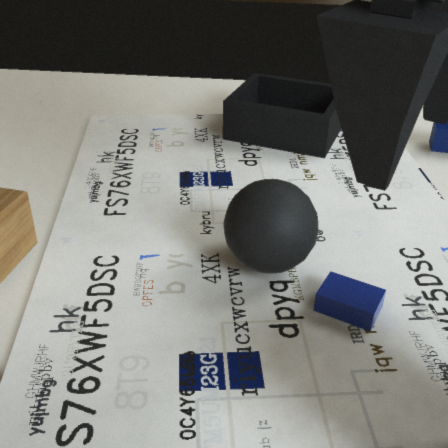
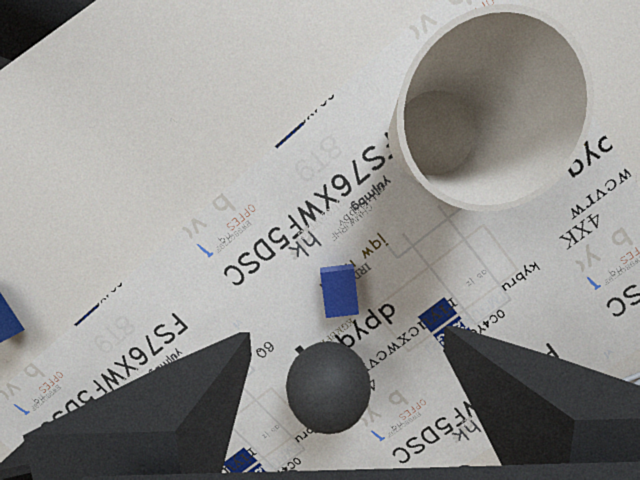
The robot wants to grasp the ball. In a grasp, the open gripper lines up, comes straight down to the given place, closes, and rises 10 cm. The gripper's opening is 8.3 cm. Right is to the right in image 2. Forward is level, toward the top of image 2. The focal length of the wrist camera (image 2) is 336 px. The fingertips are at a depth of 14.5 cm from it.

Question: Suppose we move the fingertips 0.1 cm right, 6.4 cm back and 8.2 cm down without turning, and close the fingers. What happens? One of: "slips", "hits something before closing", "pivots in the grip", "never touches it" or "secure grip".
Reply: secure grip

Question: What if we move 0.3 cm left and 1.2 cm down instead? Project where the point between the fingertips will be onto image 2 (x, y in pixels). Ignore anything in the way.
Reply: (339, 328)

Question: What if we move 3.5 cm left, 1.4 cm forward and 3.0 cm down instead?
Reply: (274, 286)
